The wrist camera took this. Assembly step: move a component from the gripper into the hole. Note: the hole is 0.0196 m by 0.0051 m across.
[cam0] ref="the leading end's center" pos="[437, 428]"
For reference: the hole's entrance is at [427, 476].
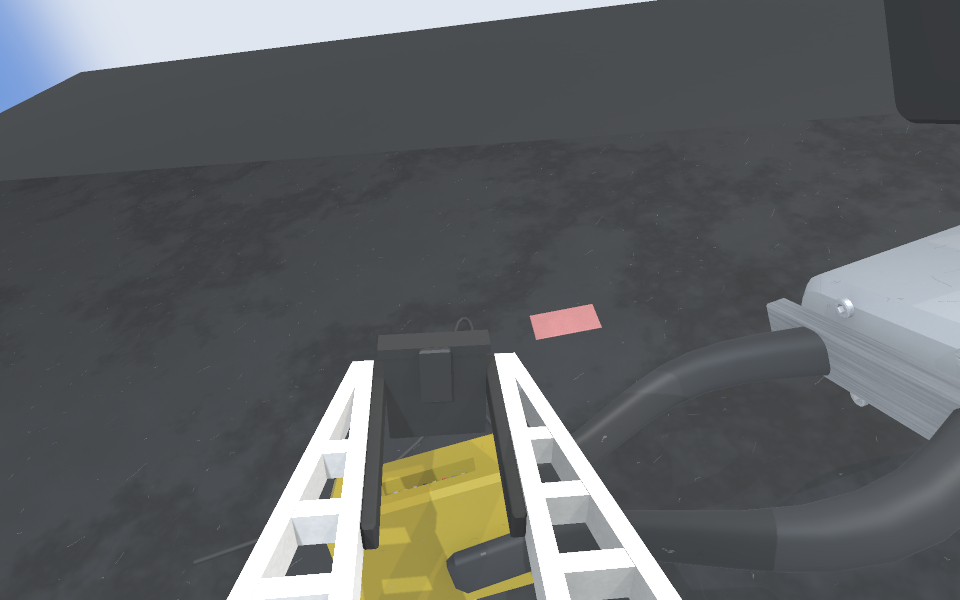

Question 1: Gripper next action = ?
Tilt the component's rear end 11 degrees left and 17 degrees to the far side, pivoting on its leading end. Move the component 0.48 cm left and 0.25 cm to the near side. Then push it straight in.
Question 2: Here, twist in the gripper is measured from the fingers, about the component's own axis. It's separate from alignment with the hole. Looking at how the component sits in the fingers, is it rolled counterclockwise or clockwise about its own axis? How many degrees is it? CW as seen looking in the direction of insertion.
0 degrees
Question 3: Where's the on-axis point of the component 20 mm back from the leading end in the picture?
[434, 347]
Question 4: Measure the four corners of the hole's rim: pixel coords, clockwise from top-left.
[380, 483], [473, 457], [475, 470], [379, 497]
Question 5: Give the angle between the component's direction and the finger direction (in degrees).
90 degrees
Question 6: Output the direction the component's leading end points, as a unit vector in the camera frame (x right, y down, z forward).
[0.00, 0.86, 0.50]
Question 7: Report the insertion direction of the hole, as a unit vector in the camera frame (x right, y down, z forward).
[0.25, 0.93, 0.28]
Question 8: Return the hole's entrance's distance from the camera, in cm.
12.8 cm
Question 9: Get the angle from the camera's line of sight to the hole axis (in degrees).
60 degrees
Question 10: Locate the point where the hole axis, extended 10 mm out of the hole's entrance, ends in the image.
[413, 433]
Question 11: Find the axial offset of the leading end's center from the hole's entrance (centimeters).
0.81 cm
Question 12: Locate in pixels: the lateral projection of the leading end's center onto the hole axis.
[416, 442]
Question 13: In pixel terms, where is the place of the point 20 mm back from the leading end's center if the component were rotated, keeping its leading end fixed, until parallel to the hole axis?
[409, 338]
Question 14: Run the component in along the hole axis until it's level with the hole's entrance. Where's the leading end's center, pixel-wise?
[448, 462]
